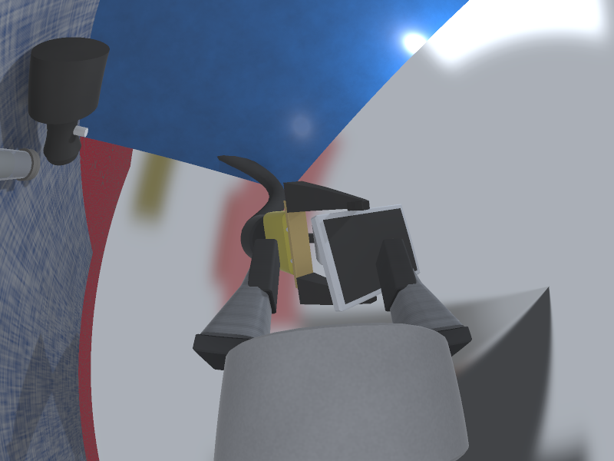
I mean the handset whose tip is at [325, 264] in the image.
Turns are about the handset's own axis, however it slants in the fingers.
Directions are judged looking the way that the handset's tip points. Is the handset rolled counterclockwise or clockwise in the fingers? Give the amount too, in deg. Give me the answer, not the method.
Clockwise, 16°

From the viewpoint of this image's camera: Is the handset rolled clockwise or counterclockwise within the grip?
Counterclockwise

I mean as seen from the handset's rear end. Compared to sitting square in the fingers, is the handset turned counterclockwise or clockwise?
Clockwise
